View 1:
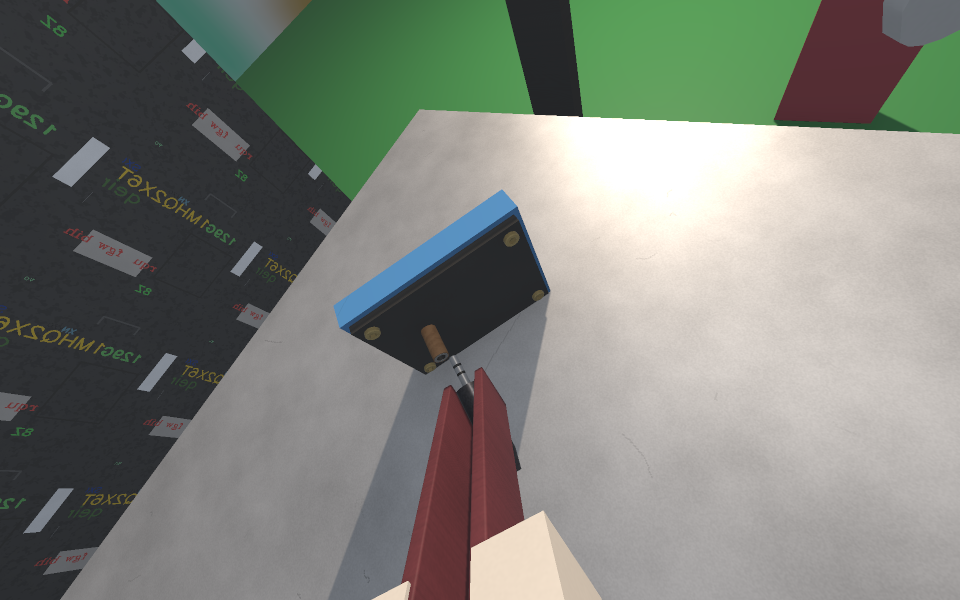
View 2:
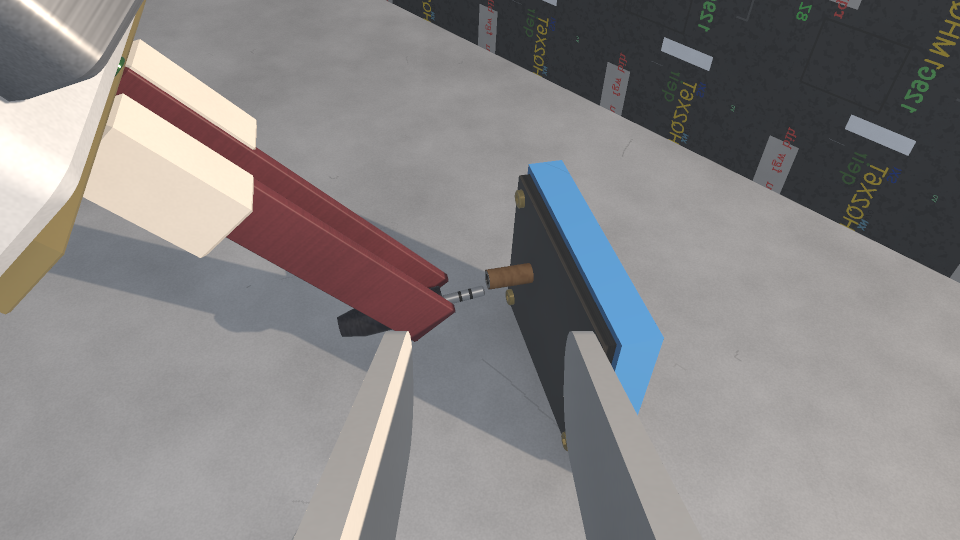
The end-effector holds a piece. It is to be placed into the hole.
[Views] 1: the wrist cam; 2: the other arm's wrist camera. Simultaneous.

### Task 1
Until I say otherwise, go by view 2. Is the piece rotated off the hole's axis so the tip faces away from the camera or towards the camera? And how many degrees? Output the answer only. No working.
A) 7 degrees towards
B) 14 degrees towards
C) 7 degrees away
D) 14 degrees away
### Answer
A
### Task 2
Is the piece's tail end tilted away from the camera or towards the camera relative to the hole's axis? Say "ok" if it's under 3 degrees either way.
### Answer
away
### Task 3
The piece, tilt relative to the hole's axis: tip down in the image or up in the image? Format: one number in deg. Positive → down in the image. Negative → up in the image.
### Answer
-5
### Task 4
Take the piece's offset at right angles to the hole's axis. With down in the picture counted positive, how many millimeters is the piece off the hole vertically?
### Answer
3 mm
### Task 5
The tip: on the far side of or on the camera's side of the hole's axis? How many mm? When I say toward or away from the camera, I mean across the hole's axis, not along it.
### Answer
camera's side, 3 mm
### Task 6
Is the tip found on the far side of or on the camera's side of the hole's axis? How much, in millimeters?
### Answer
camera's side, 3 mm
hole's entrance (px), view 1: (441, 357)
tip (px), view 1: (452, 356)
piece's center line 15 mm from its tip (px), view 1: (469, 389)
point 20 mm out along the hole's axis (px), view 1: (461, 400)
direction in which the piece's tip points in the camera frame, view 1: [-0.47, -0.77, 0.43]
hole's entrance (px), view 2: (487, 279)
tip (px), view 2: (484, 290)
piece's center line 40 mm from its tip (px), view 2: (364, 320)
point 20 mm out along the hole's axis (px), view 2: (428, 288)
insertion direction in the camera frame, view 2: [0.97, -0.15, 0.21]
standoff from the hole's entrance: 2 mm
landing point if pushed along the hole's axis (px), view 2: (490, 289)
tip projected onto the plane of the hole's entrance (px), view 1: (450, 352)
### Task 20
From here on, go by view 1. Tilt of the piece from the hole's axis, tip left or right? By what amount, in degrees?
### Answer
left, 1 degree
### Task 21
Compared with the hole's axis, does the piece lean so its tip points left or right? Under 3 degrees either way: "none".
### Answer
none
